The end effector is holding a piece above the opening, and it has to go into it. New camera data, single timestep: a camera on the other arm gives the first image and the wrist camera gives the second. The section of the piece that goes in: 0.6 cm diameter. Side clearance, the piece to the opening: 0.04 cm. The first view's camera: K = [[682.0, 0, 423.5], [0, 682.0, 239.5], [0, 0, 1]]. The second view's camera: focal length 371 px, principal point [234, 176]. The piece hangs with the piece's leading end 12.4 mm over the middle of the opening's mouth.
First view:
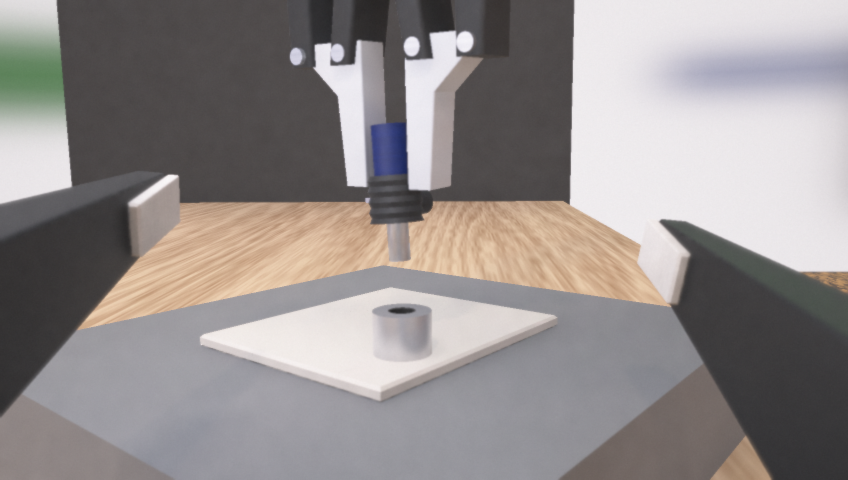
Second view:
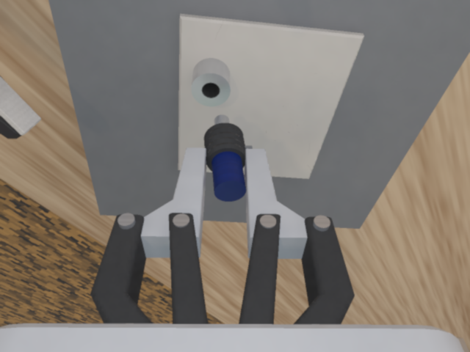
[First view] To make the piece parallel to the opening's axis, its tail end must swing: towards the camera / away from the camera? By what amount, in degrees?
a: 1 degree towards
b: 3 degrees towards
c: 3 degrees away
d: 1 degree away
b
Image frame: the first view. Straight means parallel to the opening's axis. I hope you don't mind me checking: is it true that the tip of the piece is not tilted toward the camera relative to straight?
No
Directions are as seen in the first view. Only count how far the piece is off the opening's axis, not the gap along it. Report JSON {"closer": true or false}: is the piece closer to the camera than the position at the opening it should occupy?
{"closer": false}
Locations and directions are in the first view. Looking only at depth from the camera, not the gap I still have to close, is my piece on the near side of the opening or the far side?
It's on the far side.
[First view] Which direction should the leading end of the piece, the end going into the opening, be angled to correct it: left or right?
left
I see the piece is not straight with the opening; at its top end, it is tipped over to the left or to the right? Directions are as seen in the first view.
It is tipped to the left.
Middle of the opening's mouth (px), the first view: [401, 310]
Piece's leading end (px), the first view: [400, 260]
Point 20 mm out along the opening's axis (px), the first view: [400, 236]
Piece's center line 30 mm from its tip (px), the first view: [392, 150]
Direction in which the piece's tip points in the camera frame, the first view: [0.07, 0.99, 0.09]
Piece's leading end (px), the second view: [221, 120]
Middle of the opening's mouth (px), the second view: [210, 90]
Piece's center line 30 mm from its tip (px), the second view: [228, 176]
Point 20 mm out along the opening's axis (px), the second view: [209, 121]
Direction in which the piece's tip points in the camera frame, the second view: [-0.10, -0.73, 0.67]
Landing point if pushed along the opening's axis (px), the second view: [221, 101]
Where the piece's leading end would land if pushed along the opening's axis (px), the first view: [400, 304]
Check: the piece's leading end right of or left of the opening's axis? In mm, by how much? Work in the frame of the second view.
Right, 5 mm
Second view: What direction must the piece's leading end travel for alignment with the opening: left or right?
Left
